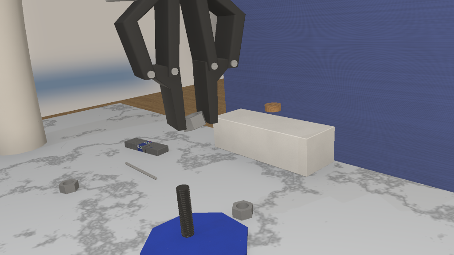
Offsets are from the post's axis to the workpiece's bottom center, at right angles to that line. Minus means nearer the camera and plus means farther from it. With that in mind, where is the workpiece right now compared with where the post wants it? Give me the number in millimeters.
+5.7 mm
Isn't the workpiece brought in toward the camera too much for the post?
No
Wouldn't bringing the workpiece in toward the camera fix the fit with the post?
Yes
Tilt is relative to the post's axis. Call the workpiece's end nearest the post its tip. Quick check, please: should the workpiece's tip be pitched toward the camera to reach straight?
No
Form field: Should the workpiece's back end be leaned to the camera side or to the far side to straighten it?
The back end should be leaned 6° to the camera side.
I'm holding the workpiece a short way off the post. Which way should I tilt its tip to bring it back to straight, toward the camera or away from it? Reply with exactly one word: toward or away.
away
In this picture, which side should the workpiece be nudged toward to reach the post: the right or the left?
It should be nudged toward the left.
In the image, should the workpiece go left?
Yes
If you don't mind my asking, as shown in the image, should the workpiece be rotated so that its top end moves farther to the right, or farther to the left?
Its top end should move 15° farther to the right.
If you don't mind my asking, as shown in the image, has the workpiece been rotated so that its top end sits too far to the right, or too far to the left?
Its top end sits 15° too far to the left.
